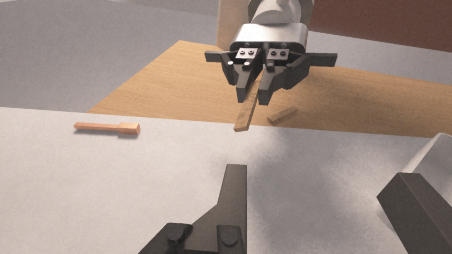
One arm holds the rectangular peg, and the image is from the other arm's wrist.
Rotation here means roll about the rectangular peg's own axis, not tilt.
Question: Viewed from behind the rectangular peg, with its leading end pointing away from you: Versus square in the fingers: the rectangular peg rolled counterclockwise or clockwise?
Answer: Clockwise
